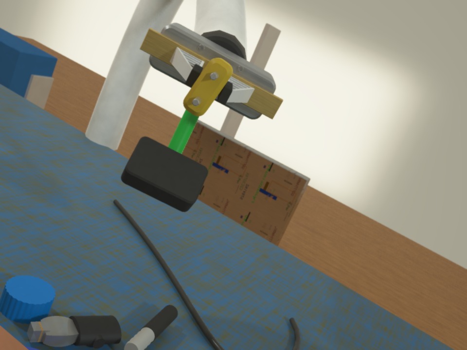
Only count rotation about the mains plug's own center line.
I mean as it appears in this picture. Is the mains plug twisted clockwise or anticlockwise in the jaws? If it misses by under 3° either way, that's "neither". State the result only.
Clockwise

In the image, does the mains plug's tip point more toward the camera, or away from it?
Toward

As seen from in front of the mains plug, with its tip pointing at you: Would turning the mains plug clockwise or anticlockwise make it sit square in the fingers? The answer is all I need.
Anticlockwise

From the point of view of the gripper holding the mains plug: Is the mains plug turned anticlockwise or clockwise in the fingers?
Anticlockwise
